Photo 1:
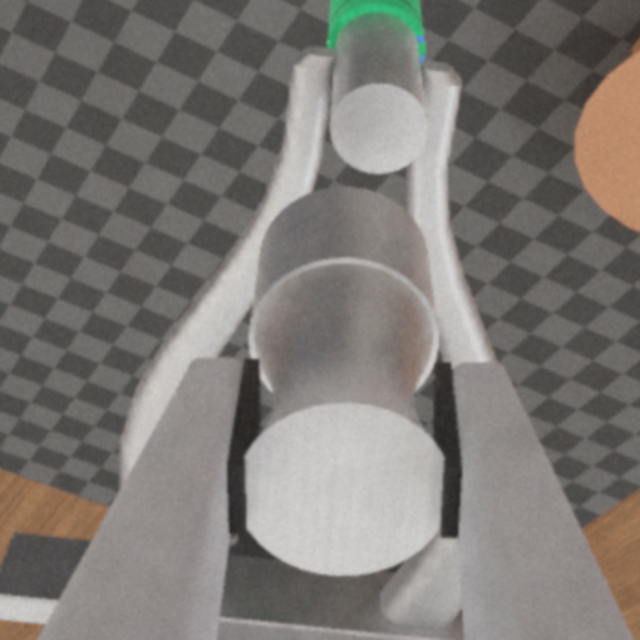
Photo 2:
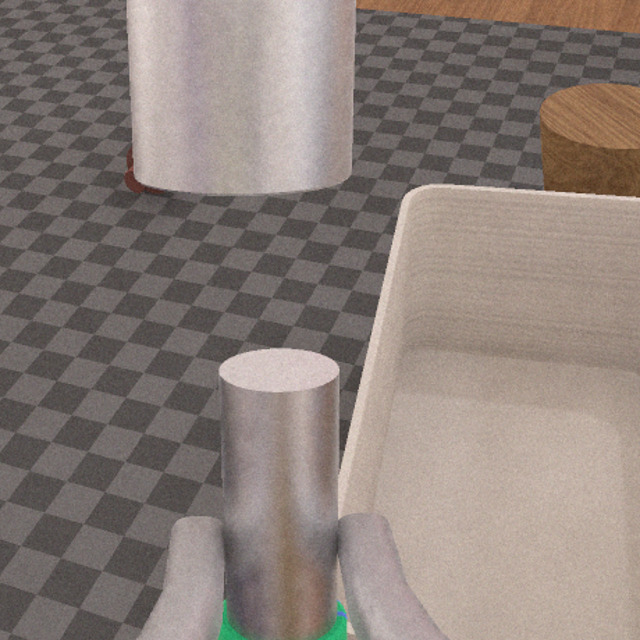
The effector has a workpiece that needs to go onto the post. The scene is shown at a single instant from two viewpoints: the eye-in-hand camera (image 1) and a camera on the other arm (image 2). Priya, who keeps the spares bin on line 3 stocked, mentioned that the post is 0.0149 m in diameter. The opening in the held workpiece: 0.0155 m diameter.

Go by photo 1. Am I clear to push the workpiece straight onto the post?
Not yet. Shift the workpiece 5.2 mm right and 8.7 mm toward the camera. Then push it straight on.
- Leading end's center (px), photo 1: (343, 262)
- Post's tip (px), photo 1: (379, 129)
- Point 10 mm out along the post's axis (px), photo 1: (380, 156)
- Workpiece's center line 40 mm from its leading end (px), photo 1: (344, 444)
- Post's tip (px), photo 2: (278, 369)
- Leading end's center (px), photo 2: (242, 175)
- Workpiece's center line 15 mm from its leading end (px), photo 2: (241, 29)
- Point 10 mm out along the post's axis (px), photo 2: (277, 292)
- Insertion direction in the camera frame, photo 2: [0.03, 0.94, 0.33]
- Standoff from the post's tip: 26.0 mm
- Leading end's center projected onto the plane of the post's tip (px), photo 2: (247, 398)
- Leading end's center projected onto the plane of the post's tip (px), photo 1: (345, 180)
